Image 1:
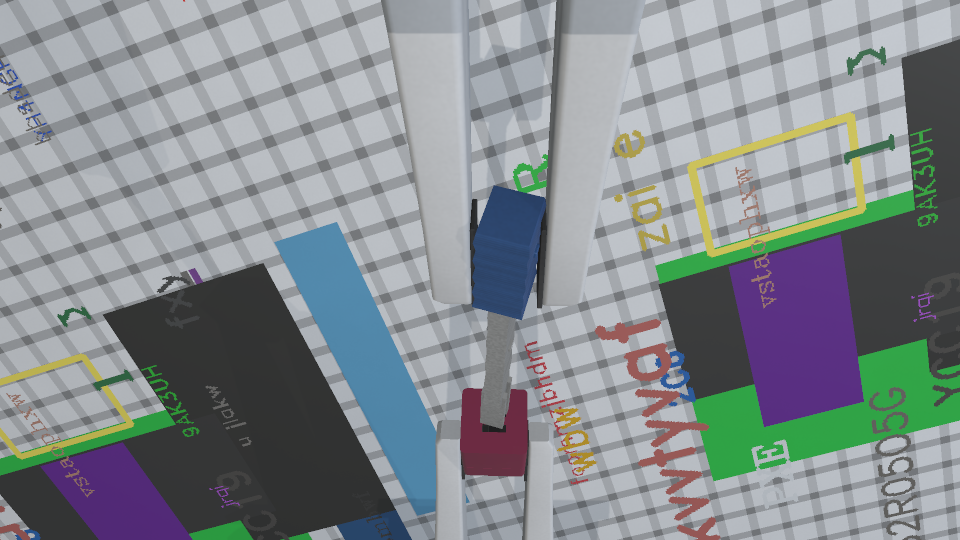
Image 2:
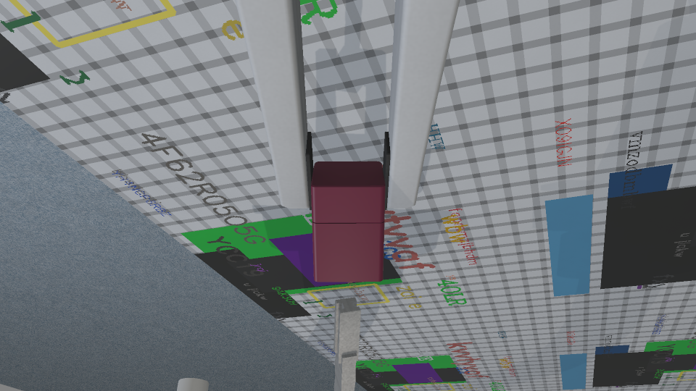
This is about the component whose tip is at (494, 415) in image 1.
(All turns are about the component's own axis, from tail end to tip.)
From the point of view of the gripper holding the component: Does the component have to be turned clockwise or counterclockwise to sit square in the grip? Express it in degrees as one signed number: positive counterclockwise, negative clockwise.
15

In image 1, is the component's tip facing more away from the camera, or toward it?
Away
